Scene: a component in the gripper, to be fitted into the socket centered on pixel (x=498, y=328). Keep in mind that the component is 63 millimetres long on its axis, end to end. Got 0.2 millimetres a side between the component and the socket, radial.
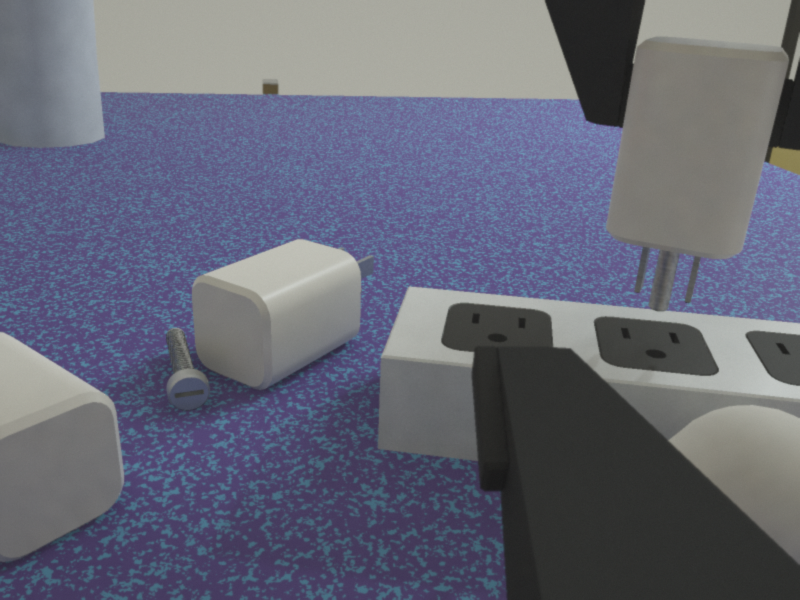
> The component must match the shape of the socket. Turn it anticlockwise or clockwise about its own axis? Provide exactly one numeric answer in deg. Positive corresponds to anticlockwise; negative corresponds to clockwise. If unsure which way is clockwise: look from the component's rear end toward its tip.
16

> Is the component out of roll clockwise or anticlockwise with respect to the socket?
Clockwise

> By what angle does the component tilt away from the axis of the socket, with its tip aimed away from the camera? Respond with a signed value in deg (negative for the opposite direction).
-1

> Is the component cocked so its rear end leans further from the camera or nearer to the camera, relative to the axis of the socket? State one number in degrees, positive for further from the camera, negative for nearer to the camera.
1
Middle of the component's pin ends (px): x=660, y=300
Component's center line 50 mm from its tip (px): x=702, y=102
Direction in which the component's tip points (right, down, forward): [-0.06, 0.92, 0.39]
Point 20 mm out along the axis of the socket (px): x=505, y=258
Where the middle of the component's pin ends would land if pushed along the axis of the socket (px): x=652, y=342
